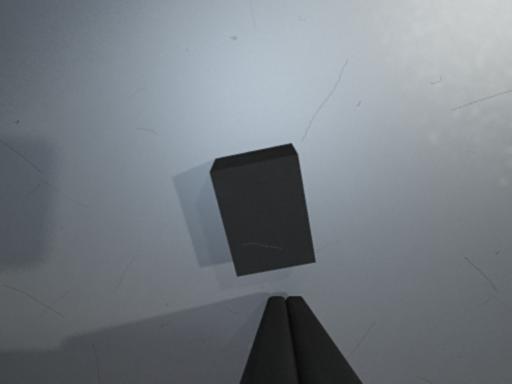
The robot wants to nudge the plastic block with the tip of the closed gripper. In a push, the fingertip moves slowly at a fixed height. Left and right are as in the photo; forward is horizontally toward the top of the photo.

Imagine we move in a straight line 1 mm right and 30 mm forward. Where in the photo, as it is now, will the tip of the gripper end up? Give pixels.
(291, 232)

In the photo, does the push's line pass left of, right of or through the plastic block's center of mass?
Right of it

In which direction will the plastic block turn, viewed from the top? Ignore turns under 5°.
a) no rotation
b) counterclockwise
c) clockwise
b
